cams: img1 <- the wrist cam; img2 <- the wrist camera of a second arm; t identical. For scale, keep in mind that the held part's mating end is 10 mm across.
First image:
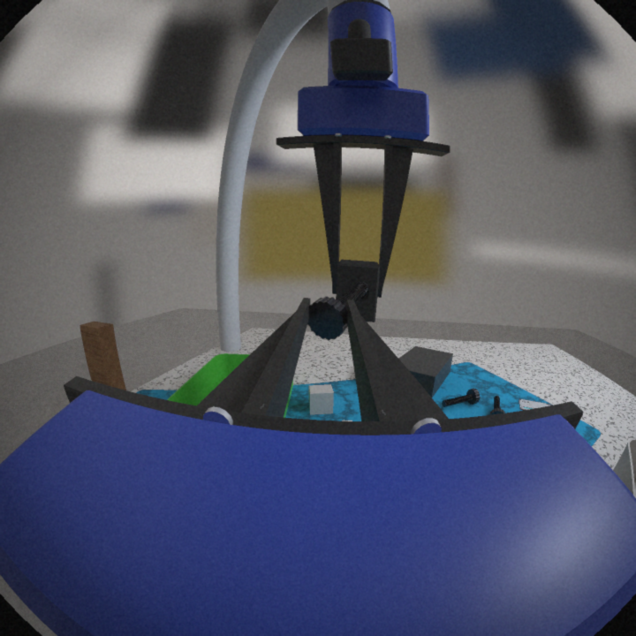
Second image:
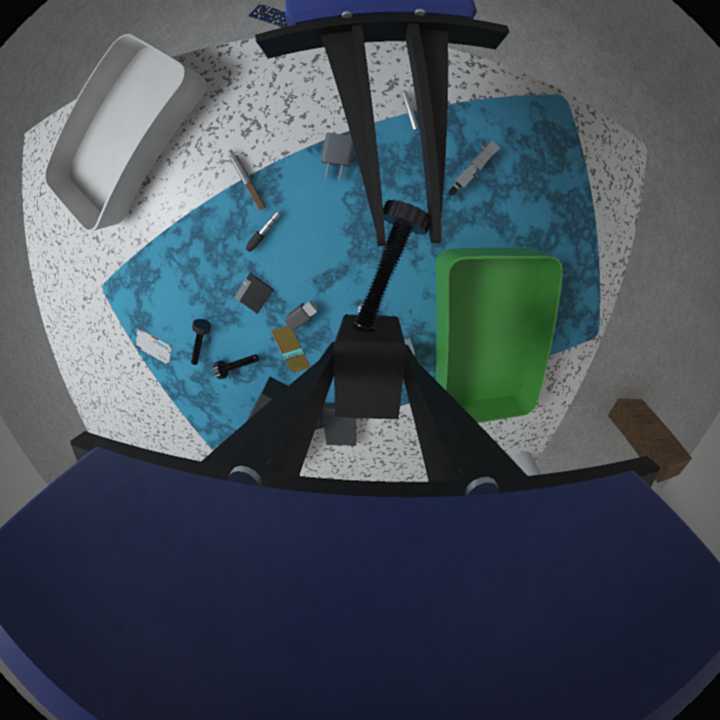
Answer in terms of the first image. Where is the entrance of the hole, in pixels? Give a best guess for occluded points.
(359,292)
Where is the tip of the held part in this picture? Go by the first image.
(362,287)
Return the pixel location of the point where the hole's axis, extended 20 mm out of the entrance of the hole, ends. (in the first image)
(359,298)
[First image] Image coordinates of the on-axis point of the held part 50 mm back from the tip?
(333,313)
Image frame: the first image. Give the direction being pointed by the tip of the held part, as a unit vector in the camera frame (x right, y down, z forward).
[0.48, -0.40, 0.78]
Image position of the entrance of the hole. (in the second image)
(366,327)
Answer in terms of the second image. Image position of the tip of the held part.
(363,326)
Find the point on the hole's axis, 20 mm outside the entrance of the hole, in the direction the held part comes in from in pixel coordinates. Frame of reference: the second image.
(367,288)
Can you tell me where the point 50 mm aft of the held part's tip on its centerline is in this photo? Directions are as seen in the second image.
(401,231)
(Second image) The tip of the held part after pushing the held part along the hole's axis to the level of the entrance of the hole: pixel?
(362,329)
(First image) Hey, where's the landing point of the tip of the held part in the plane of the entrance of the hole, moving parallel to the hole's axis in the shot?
(362,287)
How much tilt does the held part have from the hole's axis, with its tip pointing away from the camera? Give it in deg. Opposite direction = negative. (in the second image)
-10
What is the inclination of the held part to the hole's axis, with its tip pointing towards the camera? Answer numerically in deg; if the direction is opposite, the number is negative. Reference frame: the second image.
10
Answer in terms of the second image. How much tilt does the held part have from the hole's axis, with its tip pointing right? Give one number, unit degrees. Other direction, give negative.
-19
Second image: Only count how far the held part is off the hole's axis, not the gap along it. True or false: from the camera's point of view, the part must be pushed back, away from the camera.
True
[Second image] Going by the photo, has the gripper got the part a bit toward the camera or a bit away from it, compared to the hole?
A bit toward the camera, 4.3 mm.
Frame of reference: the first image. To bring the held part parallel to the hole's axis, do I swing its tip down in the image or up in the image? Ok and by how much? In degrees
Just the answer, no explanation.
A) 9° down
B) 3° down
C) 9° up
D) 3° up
A
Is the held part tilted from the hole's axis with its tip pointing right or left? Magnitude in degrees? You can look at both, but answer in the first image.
right, 20°
